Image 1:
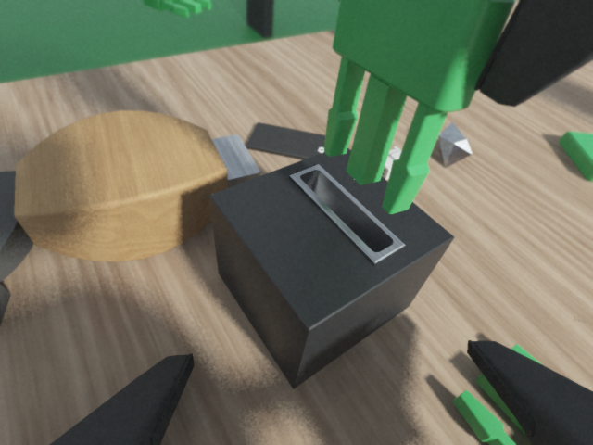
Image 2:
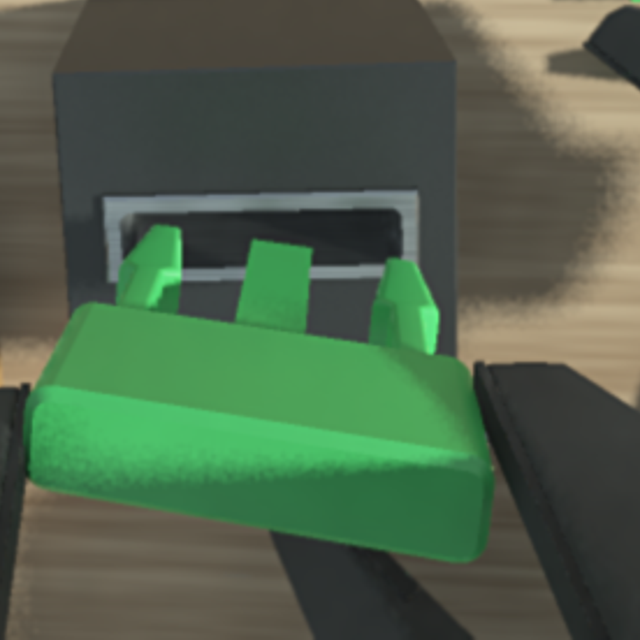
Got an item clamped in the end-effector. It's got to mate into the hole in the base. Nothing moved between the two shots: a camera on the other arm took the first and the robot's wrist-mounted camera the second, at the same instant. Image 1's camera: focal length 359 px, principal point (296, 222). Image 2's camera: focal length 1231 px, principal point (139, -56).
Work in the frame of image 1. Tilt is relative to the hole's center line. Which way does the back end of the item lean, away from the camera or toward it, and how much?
Away from the camera, 7 degrees.
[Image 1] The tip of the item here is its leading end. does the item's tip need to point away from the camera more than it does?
yes
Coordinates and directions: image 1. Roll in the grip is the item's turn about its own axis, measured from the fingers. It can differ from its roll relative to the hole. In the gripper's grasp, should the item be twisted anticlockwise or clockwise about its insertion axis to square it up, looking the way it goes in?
Anticlockwise
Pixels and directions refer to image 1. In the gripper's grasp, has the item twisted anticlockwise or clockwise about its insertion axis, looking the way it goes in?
Clockwise
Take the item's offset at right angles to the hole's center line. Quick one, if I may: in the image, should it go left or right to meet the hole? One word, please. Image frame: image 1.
left
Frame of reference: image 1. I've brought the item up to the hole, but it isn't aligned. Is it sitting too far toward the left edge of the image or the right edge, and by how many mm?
The right edge, 2.9 mm
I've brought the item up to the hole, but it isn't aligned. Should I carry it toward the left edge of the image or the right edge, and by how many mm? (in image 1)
The left edge, 2.9 mm
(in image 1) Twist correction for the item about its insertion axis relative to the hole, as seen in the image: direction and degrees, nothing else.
counterclockwise 7°
